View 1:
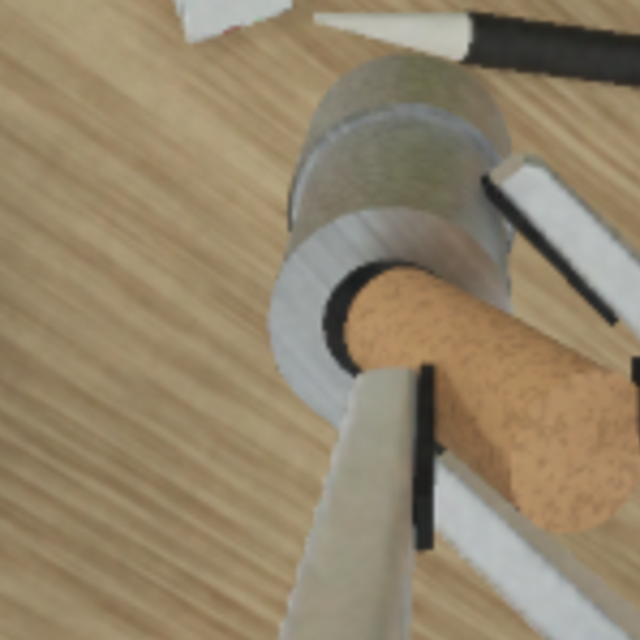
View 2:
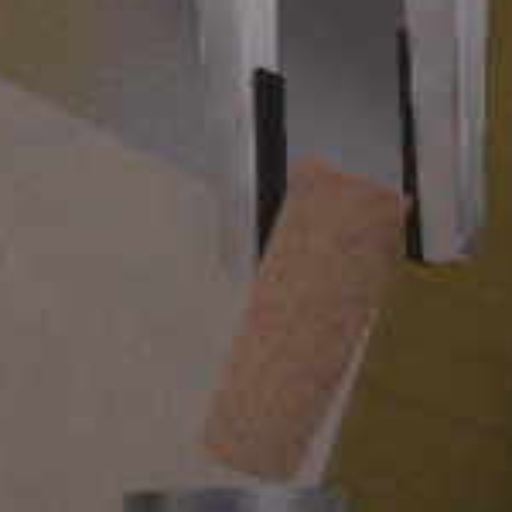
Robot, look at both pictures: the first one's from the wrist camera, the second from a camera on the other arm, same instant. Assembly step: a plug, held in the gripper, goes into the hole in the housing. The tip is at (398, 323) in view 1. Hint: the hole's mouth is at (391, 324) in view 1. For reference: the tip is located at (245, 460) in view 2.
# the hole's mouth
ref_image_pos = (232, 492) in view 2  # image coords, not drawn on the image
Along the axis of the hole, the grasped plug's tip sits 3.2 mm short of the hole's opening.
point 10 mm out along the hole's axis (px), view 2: (229, 394)
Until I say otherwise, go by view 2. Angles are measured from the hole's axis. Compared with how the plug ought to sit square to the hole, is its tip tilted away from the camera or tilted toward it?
Away from the camera
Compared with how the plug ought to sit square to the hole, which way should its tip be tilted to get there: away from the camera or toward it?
Toward it
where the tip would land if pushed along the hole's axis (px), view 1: (399, 310)
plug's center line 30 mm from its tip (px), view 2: (358, 186)
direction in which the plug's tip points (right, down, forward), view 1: [-0.49, -0.19, 0.85]
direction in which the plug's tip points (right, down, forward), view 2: [-0.36, 0.91, 0.19]
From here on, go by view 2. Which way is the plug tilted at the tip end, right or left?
Left
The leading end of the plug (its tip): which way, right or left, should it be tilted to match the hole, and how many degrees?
Right, 23°
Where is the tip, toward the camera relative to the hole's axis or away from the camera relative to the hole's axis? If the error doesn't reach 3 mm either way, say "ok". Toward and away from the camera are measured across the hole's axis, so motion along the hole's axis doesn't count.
ok
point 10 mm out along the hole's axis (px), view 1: (387, 367)
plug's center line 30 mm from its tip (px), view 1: (577, 448)
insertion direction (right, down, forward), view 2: [0.02, 0.99, -0.11]
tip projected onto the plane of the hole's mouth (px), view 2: (246, 491)
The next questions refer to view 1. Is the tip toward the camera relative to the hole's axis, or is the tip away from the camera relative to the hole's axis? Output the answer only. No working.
toward
